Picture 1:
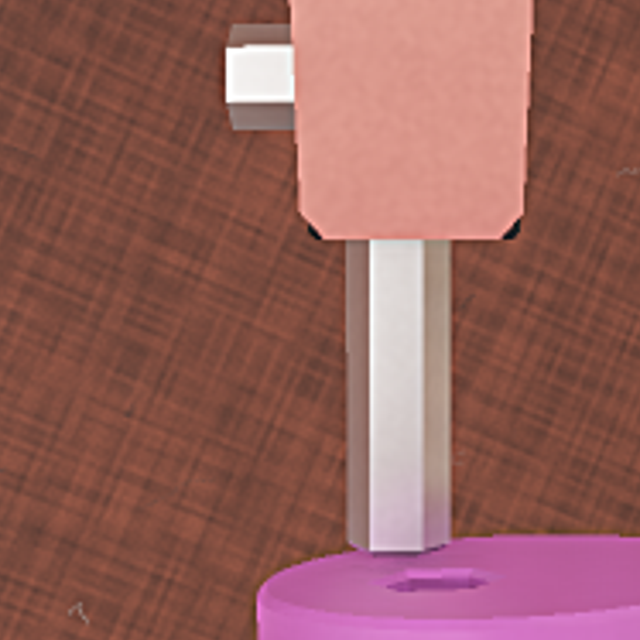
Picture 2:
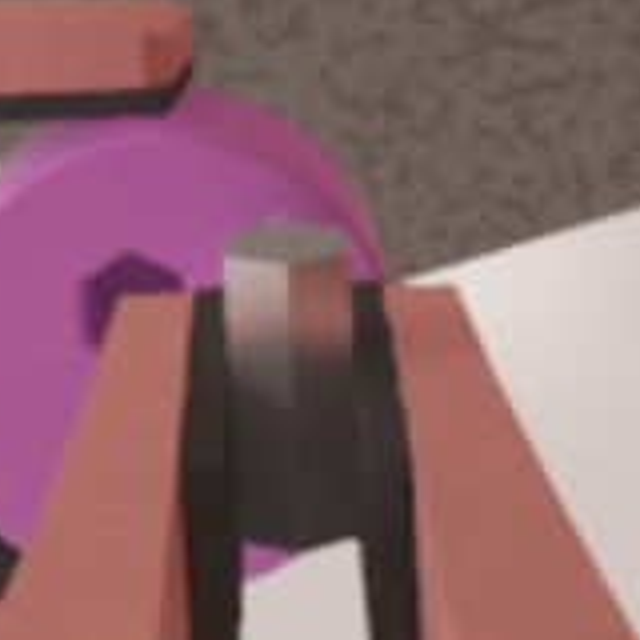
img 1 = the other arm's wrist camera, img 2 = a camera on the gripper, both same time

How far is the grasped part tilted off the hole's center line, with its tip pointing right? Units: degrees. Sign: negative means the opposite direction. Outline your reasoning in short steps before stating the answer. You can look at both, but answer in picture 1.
Tip at (398, 548)
10 mm back along its center line: (398, 392)
If it were straight, that would be at (391, 392)
The difference has a component of 7.3 px right
At about 15.65 px/mm, that's 7.3 / 15.65 = 0.5 mm
Its tail end leans asin(0.5 / 10) = 3° that way, so its tip points left
Final answer: -3
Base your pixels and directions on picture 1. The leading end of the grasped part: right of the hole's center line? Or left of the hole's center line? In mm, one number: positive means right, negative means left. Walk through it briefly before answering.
Tip at (398, 548), hole at (437, 579)
Gap along the axis ≈ 0.5 mm
Pushed straight in, it lands at (399, 555)
Its miss has a component of 37.3 px left
Scale that way ≈ 16.24 px/mm
Offset = 37.3 / 16.24 = 2.3 mm
Final answer: -2.3
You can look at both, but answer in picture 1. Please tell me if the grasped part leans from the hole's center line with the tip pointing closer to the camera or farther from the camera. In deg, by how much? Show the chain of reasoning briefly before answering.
If it were straight, the grasped part would be seen about 81° from end-on
It's seen about 79° from end-on
Its tail end leans 81 - 79 = 2° closer to the camera, so its tip points farther from the camera
Final answer: Farther, 2°
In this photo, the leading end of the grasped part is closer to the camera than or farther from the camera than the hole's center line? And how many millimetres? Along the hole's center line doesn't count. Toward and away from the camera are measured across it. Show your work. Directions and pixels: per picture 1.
Picture 1: tip at (398, 548), hole at (437, 579)
Picture 2: tip at (286, 260), hole at (134, 309)
Let g be the gap along the axis, d the offset away from picture 1's camera, and s the offset to the right in picture 1
s ≈ -2.3 mm
In picture 1 it looks 2.1 mm out along the axis: 0.99 g + 0.17 d = 2.1
In picture 2 it looks 8.9 mm across the axis (right is positive): 0.98 d + 0.2 s = 8.9
Solving: g = 0.5 mm, d = 9.6 mm
Final answer: Farther, 9.6 mm
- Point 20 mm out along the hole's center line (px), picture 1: (421, 241)
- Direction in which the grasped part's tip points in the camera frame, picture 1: [0.00, 1.00, 0.04]
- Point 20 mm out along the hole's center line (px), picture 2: (123, 419)
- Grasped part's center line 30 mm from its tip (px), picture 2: (295, 457)
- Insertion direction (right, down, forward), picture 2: [0.00, -0.08, 1.00]
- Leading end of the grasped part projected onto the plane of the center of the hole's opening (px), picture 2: (285, 258)
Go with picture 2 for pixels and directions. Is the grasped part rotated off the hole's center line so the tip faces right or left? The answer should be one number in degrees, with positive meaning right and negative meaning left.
1
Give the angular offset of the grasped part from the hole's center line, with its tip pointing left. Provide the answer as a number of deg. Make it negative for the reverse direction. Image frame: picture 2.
-1
